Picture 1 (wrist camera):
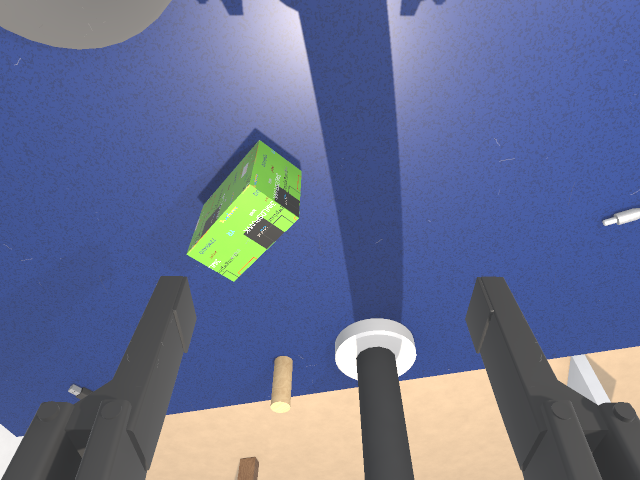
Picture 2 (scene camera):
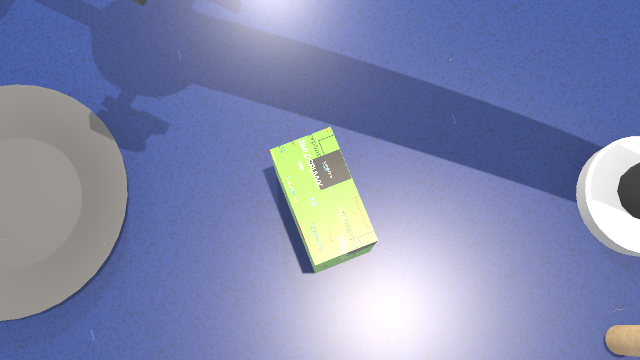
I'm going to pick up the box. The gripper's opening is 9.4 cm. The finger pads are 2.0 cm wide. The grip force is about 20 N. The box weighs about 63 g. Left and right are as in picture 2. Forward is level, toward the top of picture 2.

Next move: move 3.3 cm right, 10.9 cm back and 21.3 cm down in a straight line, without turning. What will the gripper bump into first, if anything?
The box
